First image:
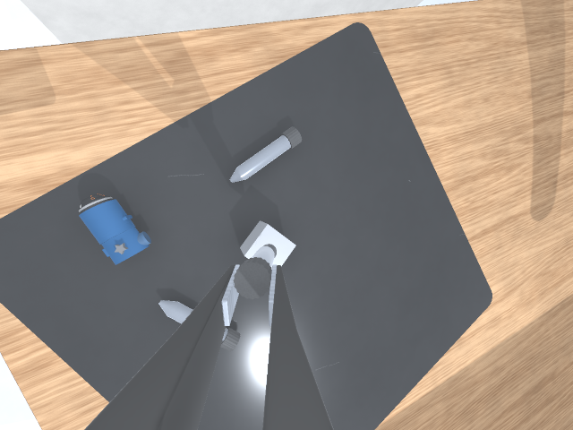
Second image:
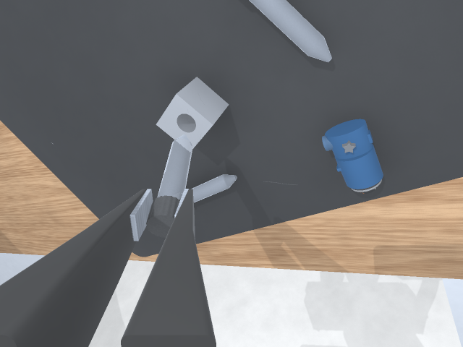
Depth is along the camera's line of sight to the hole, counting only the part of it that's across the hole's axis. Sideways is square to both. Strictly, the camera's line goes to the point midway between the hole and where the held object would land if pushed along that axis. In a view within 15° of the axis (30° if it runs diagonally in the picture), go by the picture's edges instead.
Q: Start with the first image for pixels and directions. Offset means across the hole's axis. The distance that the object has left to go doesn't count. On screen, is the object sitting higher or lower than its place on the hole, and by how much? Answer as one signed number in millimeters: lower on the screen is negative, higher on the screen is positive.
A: +3.1 mm
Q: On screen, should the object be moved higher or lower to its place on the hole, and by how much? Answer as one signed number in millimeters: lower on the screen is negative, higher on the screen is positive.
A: -3.1 mm
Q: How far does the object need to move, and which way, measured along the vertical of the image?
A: 3.1 mm toward the bottom
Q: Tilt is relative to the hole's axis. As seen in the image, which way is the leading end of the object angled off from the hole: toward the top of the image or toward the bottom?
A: bottom
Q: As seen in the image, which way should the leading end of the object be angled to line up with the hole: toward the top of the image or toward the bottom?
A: top
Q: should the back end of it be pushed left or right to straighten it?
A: right
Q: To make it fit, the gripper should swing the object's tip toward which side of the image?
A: Left
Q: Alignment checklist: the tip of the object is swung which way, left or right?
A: right
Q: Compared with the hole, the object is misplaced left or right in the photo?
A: Left
